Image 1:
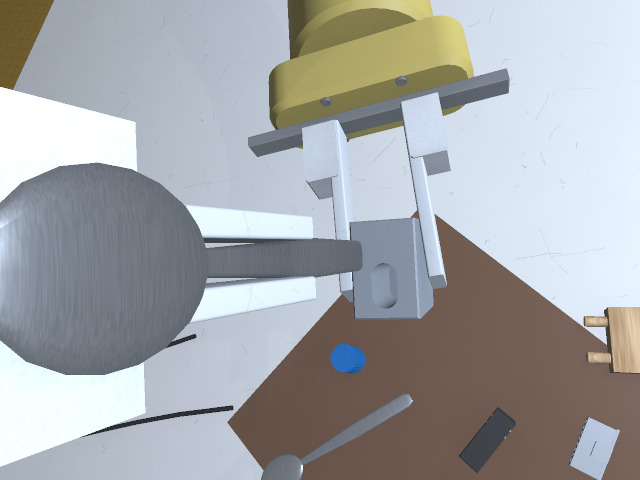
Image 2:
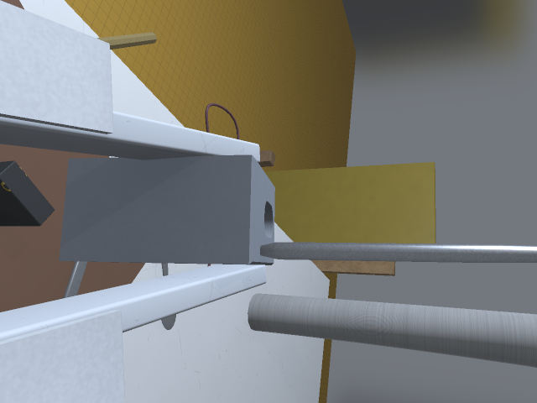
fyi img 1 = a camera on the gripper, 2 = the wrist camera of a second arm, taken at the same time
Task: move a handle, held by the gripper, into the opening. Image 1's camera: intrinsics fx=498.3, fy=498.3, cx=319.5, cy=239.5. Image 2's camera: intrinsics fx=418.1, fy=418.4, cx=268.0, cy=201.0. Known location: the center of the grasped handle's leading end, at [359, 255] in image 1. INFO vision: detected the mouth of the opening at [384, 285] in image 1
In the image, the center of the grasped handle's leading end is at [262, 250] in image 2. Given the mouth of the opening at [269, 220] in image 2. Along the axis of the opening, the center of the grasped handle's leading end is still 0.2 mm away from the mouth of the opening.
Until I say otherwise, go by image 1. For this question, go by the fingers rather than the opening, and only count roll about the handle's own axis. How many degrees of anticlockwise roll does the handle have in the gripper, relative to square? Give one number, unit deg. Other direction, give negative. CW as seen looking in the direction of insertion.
0.0

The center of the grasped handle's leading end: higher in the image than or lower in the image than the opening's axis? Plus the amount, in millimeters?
11.3 mm higher
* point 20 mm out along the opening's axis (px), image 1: [372, 289]
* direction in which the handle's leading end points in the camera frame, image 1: [0.33, 0.02, 0.95]
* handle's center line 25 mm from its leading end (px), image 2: [363, 252]
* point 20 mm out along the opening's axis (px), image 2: [340, 220]
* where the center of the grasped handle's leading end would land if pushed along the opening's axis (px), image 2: [261, 250]
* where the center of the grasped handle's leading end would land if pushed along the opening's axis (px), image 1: [359, 255]
